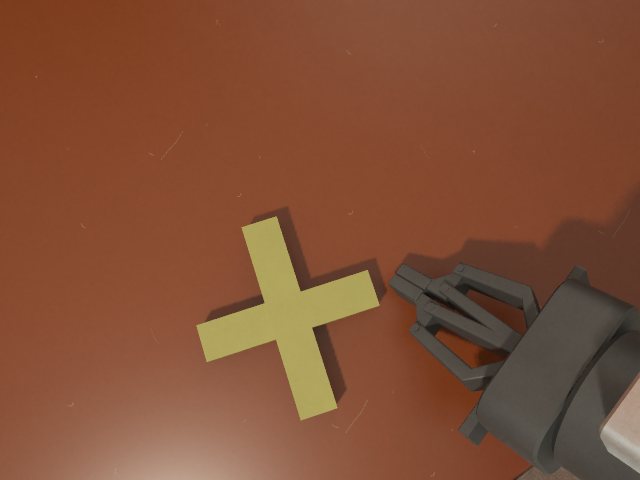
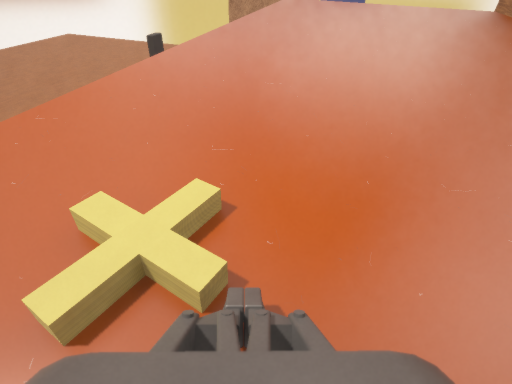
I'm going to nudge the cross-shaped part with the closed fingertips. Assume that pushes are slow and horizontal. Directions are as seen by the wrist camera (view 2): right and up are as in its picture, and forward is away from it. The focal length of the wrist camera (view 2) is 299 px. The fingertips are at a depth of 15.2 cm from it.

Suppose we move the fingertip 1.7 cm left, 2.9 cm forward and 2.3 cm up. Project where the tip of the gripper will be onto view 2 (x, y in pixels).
(218, 250)

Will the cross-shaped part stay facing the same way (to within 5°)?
No.
